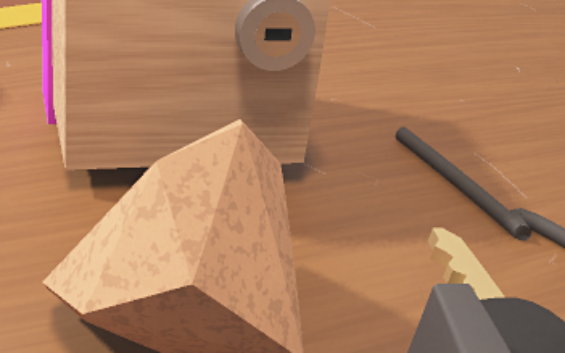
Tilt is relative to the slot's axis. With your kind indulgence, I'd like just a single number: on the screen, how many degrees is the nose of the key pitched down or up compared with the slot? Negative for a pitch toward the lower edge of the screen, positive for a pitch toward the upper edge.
+2°

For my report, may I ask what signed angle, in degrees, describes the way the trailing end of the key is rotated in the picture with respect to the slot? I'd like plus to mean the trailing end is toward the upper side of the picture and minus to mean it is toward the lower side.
-2°

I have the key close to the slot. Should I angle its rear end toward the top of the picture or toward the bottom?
Top

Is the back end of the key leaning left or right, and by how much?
Right, 4°

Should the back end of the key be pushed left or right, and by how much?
Left, 4°

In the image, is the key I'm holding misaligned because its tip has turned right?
No

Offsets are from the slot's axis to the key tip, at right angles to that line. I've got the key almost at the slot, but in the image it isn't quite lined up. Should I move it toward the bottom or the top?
bottom

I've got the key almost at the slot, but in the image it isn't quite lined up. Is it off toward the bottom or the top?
top
